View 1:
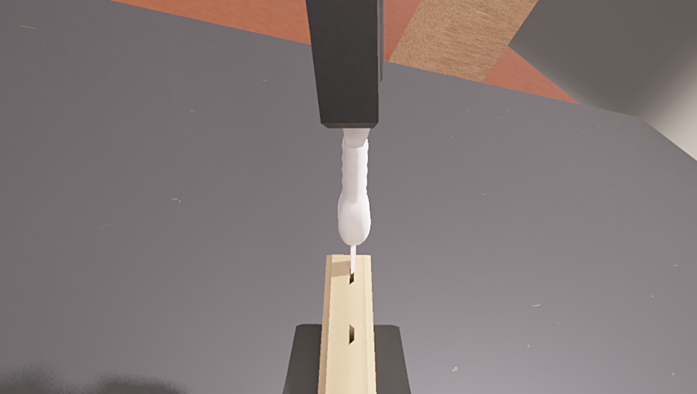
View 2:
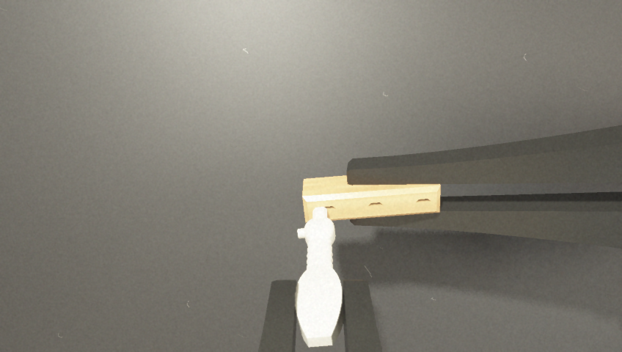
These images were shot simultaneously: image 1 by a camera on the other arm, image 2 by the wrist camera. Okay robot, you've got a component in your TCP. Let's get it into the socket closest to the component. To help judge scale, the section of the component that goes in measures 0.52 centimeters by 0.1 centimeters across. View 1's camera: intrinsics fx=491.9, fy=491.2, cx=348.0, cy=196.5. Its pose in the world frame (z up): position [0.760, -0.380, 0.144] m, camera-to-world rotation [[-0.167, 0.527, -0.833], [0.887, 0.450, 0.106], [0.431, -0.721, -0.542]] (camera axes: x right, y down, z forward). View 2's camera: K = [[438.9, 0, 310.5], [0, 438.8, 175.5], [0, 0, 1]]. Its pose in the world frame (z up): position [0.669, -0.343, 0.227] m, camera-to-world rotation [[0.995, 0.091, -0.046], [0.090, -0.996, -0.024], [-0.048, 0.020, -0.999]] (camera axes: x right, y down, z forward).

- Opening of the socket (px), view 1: [351, 276]
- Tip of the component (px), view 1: [352, 267]
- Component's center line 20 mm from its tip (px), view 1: [353, 203]
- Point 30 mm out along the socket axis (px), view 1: [353, 174]
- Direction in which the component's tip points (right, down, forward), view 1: [-0.01, 0.81, 0.59]
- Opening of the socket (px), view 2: [328, 207]
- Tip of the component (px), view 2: [319, 208]
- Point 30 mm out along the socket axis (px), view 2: [329, 256]
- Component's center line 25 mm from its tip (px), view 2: [319, 247]
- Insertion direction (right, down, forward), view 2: [0.02, -0.44, 0.90]
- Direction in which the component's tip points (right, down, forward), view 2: [0.02, -0.44, 0.90]
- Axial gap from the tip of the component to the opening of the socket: 0.1 mm
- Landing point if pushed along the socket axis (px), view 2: [319, 208]
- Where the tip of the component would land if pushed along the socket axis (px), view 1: [352, 267]
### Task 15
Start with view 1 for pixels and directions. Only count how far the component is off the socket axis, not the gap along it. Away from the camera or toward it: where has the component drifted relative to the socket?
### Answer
Away from it
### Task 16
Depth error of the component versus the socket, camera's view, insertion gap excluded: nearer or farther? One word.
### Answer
farther
